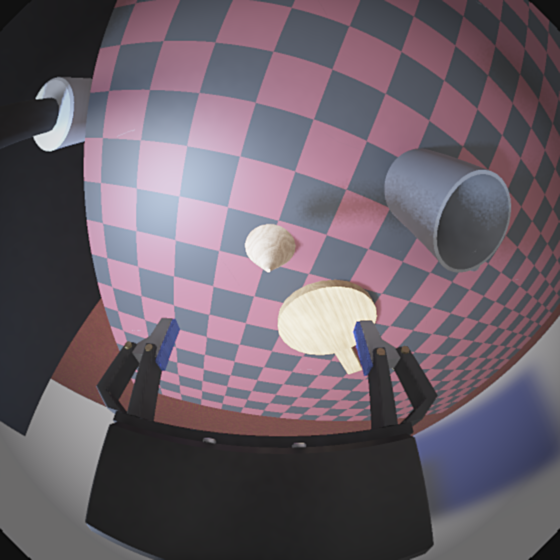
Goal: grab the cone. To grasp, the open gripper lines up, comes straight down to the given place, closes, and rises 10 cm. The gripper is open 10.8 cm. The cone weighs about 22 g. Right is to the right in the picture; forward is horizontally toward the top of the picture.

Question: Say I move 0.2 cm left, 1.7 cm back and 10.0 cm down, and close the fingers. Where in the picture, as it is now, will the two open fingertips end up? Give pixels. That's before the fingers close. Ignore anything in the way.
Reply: [214, 261] and [324, 261]

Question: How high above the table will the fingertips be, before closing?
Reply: 3.2 cm

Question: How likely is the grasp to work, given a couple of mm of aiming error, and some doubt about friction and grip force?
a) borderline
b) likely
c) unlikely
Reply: a

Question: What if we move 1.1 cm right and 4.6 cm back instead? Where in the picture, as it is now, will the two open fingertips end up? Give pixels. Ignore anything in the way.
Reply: [209, 365] and [353, 365]

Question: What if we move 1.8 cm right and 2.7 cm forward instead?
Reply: [194, 290] and [394, 291]

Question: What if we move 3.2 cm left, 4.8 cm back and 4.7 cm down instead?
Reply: [177, 320] and [294, 323]

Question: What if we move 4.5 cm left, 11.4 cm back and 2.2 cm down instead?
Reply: [179, 377] and [279, 383]

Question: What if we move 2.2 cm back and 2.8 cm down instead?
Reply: [197, 316] and [339, 318]

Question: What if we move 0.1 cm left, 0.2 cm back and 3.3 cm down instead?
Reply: [191, 292] and [341, 293]

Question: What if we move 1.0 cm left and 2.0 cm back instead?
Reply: [173, 342] and [332, 346]

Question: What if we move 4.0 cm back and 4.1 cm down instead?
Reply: [206, 320] and [333, 321]
